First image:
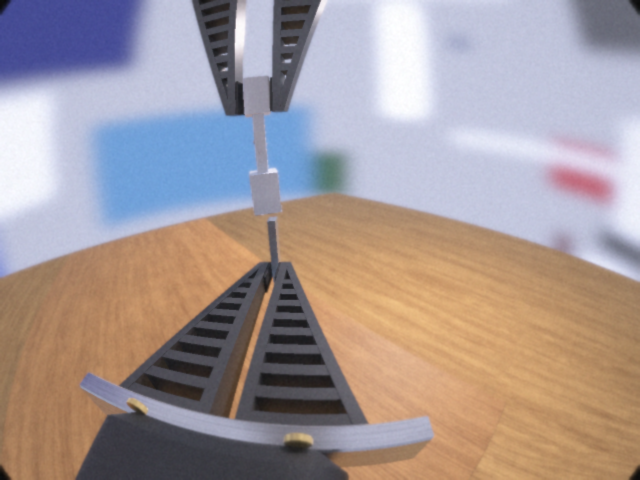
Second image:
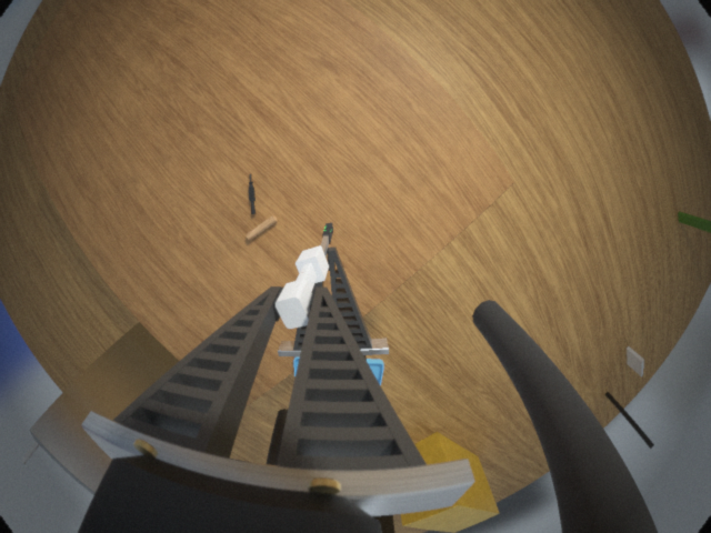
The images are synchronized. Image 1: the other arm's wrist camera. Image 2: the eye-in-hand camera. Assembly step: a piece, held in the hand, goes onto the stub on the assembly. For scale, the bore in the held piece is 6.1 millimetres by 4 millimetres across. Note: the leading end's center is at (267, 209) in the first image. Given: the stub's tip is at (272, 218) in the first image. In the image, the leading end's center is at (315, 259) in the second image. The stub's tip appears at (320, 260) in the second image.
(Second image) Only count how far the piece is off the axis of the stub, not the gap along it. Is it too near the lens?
Yes

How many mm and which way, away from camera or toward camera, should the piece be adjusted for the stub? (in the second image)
1.3 mm away from the camera.

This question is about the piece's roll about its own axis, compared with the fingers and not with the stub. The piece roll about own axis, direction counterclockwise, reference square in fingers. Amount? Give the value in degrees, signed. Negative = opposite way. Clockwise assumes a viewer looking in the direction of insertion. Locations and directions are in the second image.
18

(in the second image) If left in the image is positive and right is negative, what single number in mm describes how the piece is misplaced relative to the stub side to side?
+3.0 mm

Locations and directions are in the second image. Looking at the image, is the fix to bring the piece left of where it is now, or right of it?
The fix is to bring it right.

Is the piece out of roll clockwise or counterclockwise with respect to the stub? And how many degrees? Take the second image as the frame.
15° counterclockwise

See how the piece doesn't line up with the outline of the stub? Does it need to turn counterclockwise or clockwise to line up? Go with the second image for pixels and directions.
clockwise

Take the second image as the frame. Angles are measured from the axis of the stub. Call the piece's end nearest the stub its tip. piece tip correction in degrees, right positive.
-3

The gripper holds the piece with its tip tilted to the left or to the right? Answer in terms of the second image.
The tip is tilted to the right.

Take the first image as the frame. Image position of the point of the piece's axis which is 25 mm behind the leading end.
(261, 152)

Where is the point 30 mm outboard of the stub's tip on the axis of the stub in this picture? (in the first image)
(268, 149)

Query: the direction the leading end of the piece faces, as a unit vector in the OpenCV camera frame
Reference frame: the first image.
[0.05, 0.90, 0.42]

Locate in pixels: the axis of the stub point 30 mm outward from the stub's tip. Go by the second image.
(314, 283)

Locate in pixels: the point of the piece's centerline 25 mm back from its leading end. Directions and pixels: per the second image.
(307, 278)

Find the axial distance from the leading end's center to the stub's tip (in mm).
3.5

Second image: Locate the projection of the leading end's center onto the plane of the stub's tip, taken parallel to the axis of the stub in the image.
(316, 257)

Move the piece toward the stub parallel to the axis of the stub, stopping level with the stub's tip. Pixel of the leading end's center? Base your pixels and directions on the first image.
(267, 217)

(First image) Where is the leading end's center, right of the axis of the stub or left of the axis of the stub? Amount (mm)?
1.8 mm left

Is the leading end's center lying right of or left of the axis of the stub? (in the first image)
Left

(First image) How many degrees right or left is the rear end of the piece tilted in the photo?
3° left.

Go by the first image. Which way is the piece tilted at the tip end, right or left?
Right

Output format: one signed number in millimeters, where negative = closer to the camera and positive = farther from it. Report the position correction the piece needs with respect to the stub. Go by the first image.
-2.7

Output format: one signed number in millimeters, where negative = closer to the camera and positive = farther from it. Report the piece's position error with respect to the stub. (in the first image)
2.7
